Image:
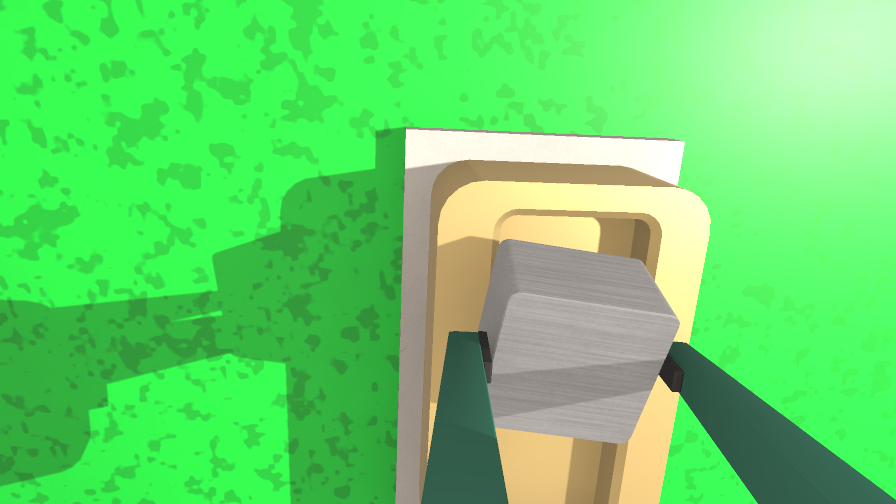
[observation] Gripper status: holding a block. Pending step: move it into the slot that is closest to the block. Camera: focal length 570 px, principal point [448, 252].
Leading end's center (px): [554, 311]
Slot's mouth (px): [571, 292]
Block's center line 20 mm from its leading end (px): [570, 364]
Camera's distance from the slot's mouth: 14.3 cm
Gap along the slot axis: 5 mm
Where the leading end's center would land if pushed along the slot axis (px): [549, 303]
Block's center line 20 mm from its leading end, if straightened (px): [579, 349]
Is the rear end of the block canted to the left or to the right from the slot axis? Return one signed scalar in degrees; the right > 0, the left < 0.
-4
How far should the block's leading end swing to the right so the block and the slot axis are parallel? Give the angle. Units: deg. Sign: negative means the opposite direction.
-4
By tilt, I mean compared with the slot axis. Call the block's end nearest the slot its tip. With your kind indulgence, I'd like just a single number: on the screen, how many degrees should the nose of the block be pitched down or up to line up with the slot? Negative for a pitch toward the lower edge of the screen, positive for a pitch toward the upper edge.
-11°
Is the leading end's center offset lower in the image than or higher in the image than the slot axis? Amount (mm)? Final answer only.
Lower, 3 mm
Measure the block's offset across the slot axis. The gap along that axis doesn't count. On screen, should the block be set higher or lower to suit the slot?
higher
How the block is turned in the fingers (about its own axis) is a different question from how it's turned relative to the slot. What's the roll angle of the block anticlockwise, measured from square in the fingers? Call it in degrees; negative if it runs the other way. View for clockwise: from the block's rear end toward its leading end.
-7
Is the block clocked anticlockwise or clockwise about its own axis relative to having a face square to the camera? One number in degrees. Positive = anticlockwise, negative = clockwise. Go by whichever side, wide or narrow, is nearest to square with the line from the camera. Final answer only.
-28
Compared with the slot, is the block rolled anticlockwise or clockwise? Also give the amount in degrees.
Clockwise, 7°
